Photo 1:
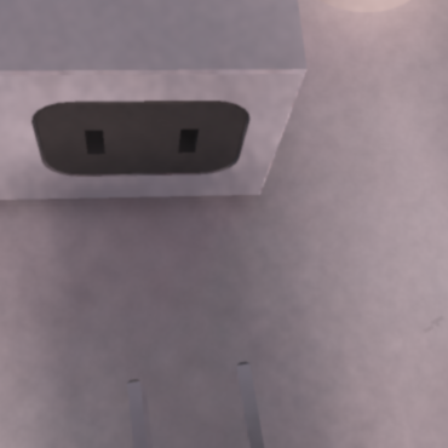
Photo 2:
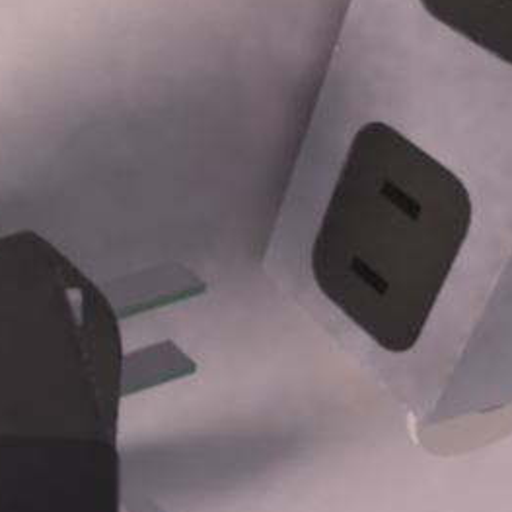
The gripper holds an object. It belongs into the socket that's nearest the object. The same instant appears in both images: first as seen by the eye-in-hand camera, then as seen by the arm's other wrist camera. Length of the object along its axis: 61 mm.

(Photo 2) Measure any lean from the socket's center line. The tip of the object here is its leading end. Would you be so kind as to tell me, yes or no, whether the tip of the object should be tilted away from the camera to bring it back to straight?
Yes
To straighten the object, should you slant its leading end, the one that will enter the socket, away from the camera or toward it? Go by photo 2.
away
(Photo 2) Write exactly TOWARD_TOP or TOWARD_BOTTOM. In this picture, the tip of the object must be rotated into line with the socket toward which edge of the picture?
TOWARD_BOTTOM
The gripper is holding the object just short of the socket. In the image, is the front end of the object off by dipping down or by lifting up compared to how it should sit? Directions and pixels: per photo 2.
up
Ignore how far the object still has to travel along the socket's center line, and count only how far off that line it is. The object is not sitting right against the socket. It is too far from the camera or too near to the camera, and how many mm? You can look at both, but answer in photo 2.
Too far from the camera, by 2.9 mm.
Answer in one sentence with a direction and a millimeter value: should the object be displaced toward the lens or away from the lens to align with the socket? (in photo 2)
It should be displaced 2.9 mm toward the lens.
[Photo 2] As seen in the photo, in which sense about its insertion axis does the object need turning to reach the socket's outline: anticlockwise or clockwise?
clockwise
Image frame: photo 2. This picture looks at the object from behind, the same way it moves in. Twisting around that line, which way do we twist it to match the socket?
Clockwise.
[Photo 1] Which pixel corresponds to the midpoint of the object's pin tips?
(189, 374)
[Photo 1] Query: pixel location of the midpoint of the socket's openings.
(141, 141)
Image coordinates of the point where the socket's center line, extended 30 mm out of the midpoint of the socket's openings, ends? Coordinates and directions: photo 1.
(146, 366)
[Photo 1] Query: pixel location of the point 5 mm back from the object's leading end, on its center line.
(195, 418)
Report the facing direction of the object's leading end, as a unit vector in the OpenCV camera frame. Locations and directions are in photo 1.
[-0.15, -0.89, 0.43]
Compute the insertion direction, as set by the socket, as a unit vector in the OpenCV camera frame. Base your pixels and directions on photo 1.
[-0.05, -0.90, 0.44]
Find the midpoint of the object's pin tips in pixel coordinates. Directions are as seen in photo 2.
(188, 316)
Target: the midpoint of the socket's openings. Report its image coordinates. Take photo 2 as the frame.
(384, 238)
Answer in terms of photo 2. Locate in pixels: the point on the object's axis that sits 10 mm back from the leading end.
(123, 337)
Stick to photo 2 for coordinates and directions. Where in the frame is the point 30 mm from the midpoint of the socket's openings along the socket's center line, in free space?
(202, 279)
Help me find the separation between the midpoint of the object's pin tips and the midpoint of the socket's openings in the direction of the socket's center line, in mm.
31.3
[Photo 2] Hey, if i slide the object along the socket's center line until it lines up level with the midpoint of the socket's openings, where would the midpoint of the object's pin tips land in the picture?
(376, 272)
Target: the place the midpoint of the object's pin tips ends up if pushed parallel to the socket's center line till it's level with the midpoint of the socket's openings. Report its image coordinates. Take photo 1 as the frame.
(179, 138)
